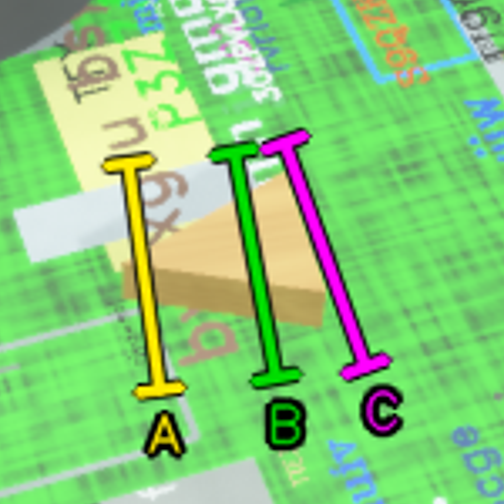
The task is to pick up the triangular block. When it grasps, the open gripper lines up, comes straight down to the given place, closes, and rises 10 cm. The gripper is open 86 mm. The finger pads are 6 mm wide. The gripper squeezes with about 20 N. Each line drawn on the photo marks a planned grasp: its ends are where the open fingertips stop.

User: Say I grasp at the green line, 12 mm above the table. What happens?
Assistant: It's held firmly, and lifts cleanly.
